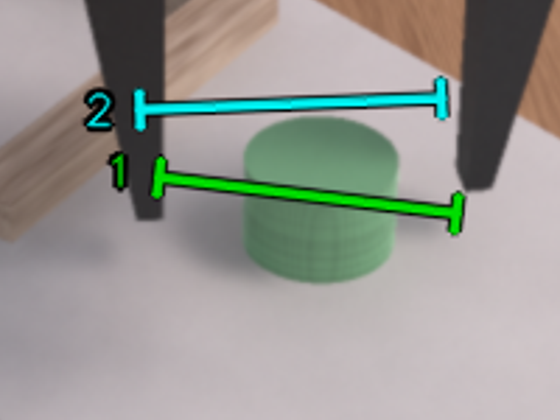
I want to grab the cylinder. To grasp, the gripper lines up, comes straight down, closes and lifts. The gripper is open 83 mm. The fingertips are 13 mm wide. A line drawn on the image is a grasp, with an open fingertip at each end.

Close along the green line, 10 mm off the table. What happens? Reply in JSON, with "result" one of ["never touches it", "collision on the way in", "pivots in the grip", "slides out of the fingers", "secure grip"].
{"result": "secure grip"}
